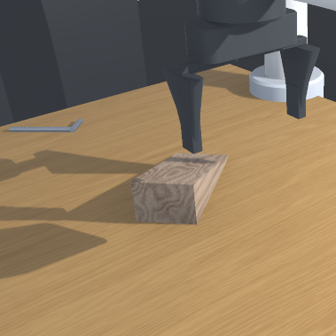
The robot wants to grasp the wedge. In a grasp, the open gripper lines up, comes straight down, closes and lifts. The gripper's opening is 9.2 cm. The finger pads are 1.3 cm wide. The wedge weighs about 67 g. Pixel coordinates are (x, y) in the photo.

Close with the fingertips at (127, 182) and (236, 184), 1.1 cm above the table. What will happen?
It's held firmly, and lifts cleanly.
